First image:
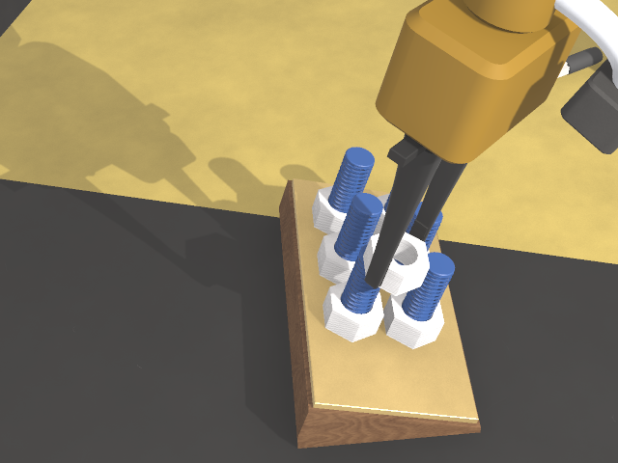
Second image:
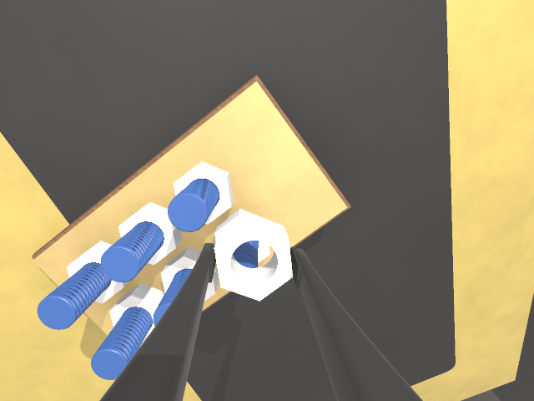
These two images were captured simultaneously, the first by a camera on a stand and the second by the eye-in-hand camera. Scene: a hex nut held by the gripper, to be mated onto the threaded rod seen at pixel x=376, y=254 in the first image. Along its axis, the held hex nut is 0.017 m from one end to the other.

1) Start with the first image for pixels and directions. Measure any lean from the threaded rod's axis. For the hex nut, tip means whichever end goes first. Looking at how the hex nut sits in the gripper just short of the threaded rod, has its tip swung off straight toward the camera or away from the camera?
Its tip has swung 2.9° away from the camera.
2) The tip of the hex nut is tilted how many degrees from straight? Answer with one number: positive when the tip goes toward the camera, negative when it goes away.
-2.9°
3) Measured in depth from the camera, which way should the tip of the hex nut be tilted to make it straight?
Toward the camera
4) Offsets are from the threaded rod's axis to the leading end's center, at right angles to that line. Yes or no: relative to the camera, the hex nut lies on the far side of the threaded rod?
No
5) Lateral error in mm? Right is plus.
11.6 mm
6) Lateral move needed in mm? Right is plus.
-11.6 mm
